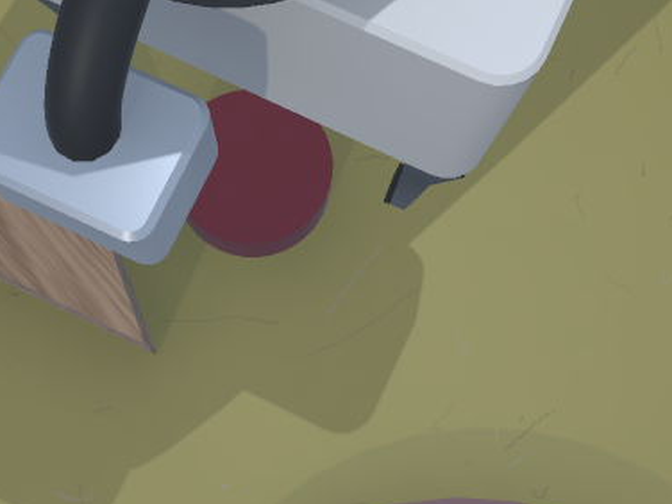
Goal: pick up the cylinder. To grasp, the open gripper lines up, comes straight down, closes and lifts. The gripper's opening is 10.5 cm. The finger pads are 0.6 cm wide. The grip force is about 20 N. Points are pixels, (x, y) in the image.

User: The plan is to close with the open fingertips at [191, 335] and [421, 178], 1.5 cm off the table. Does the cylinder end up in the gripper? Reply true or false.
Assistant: false
